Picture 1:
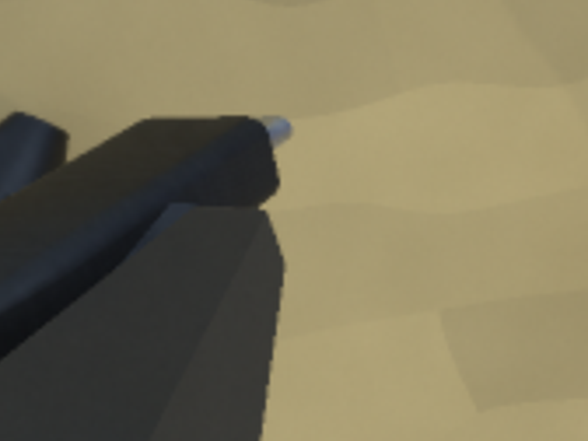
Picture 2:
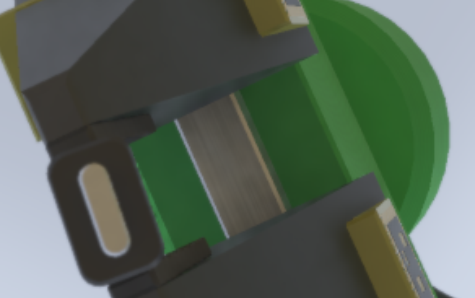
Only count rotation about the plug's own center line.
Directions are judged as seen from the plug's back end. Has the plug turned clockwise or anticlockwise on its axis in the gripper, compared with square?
Anticlockwise

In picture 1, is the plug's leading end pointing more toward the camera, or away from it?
Away
